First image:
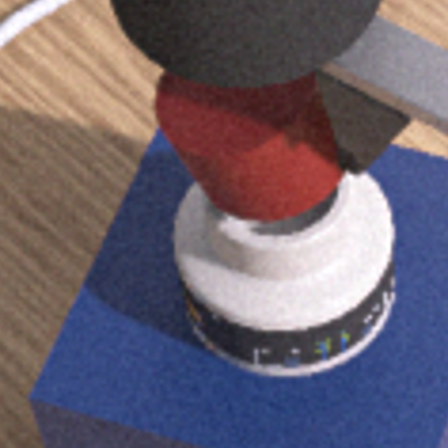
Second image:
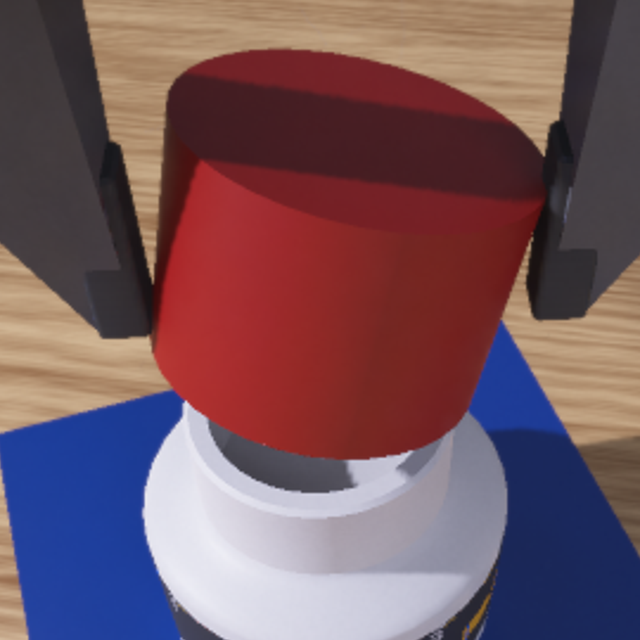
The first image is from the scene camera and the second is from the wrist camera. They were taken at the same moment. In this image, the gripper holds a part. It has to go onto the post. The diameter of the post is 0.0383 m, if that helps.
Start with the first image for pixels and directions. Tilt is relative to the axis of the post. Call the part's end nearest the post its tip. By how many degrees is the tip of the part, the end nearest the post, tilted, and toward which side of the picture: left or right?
17° to the right
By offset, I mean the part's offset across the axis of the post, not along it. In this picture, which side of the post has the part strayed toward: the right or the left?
It has strayed toward the right.
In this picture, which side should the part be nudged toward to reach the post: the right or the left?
It should be nudged toward the left.
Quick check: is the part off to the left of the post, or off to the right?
It's off to the right.
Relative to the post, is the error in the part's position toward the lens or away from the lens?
Away from the lens
